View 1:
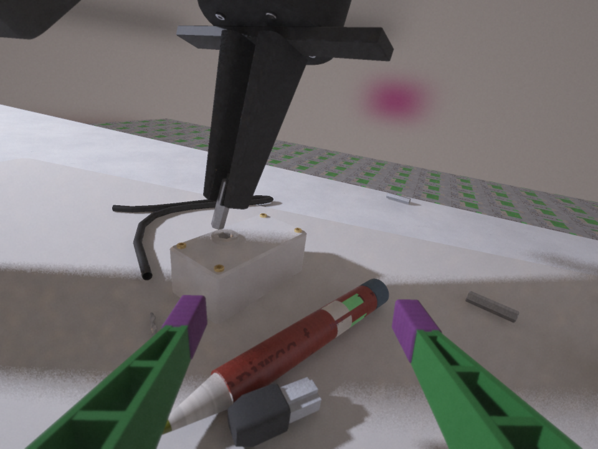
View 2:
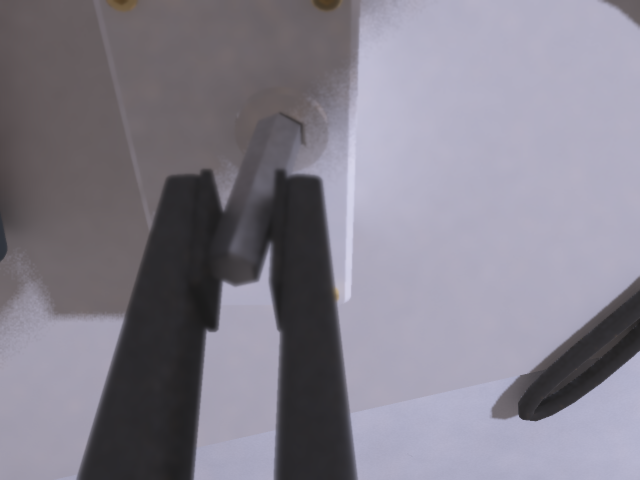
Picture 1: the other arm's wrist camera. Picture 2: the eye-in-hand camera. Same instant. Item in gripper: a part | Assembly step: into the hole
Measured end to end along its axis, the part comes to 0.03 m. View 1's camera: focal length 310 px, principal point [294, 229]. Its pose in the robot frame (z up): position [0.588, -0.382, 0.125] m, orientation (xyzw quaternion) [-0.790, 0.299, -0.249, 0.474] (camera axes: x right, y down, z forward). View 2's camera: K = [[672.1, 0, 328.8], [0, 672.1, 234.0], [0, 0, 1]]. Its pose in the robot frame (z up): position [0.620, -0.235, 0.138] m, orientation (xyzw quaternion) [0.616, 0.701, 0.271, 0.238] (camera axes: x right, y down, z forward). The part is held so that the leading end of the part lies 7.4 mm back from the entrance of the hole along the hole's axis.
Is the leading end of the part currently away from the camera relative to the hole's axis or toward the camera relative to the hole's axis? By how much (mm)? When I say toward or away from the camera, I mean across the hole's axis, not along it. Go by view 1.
3.6 mm toward
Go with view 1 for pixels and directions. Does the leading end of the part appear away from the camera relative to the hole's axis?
no
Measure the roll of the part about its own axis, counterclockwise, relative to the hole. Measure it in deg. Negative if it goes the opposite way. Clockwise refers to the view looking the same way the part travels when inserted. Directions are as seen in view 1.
0
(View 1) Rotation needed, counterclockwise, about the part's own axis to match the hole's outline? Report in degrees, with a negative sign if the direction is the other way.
0
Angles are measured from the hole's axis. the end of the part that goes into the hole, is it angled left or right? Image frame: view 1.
left
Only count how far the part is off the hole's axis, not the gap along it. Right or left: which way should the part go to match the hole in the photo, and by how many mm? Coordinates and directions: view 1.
Right, 4.8 mm
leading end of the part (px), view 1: [217, 226]
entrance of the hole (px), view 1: [225, 235]
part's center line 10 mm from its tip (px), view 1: [221, 212]
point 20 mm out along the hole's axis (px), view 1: [225, 205]
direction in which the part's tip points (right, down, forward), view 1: [-0.33, 0.85, 0.41]
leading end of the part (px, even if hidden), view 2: [280, 130]
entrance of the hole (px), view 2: [281, 135]
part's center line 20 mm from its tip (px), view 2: [250, 217]
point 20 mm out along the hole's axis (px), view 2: [275, 204]
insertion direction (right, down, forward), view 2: [0.00, -0.67, 0.74]
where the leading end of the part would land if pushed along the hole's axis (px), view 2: [282, 106]
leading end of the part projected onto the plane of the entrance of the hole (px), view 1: [217, 237]
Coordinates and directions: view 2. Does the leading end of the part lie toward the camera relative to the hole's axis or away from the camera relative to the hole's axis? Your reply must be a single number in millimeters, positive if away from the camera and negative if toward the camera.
-6.0
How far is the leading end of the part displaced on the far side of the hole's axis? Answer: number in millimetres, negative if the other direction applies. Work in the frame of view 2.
-6.0
